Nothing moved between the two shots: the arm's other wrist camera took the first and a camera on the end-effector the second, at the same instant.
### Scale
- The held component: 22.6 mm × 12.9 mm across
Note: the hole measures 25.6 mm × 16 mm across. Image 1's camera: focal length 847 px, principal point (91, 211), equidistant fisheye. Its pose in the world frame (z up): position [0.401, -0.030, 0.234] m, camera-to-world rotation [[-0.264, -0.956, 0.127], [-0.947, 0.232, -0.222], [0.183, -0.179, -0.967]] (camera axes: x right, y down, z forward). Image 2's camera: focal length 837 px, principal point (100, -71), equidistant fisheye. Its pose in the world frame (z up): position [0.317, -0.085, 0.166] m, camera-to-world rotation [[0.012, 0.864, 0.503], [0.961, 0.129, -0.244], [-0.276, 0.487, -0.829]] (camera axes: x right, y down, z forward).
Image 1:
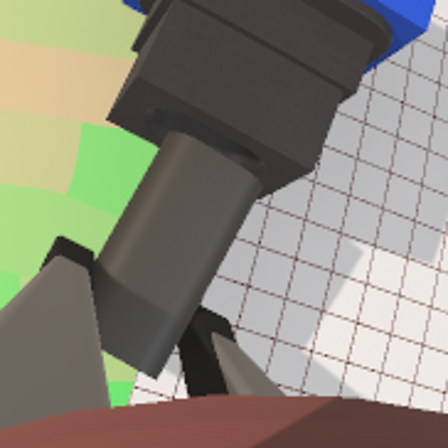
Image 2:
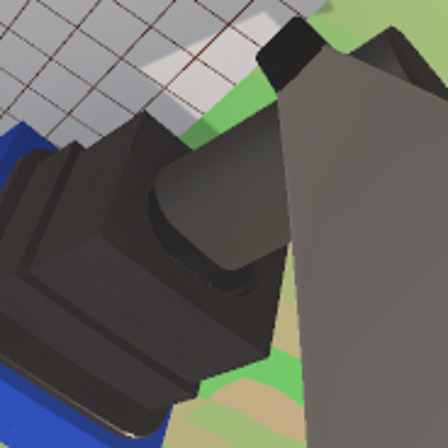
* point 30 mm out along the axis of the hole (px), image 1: (144, 274)
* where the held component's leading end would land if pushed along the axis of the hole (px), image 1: (219, 151)
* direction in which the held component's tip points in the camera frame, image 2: [-0.69, 0.57, 0.44]
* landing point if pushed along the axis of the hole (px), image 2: (191, 224)
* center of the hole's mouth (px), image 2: (206, 233)
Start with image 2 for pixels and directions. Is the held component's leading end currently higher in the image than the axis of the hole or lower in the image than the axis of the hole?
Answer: higher
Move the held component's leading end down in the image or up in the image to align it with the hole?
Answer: down
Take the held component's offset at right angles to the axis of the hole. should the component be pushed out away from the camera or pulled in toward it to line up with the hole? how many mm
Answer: pushed out away from the camera, 2.4 mm
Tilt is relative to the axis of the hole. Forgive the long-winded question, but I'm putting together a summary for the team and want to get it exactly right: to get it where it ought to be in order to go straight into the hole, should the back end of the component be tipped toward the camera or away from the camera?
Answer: Toward
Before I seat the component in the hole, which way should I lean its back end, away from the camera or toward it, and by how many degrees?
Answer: Toward the camera, by 7 degrees.
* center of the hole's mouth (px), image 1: (203, 143)
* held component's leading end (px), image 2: (201, 219)
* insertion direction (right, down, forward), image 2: [-0.62, 0.57, 0.54]
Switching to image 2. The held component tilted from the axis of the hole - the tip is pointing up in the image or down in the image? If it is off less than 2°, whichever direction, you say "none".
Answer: none
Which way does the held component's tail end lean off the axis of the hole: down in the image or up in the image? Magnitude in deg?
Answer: 0°
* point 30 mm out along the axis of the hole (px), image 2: (344, 159)
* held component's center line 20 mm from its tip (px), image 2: (297, 165)
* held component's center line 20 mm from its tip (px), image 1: (168, 245)
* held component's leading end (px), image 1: (215, 160)
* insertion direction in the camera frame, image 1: [0.42, -0.87, 0.24]
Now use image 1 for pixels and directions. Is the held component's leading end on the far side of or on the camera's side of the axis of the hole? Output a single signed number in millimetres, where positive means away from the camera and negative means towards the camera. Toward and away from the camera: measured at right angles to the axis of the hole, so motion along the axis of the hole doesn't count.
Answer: 0.3
